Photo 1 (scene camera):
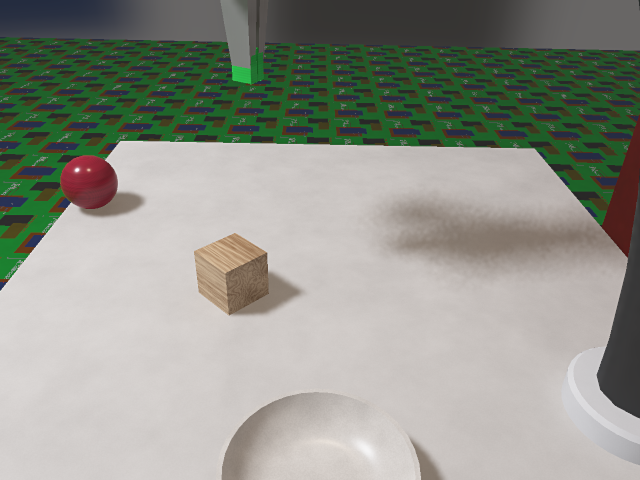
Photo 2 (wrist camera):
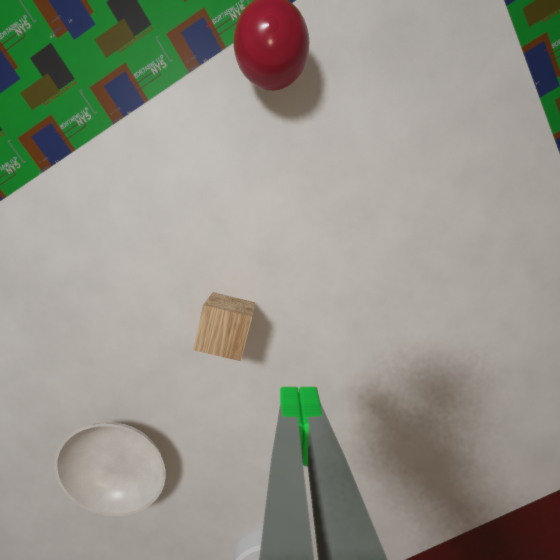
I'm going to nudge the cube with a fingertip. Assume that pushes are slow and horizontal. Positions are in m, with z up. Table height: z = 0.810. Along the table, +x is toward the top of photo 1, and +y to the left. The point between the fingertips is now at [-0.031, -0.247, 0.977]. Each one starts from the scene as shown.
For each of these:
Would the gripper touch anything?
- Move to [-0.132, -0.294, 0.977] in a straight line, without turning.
No
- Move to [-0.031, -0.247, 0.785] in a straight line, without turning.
Yes
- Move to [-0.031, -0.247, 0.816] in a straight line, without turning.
No
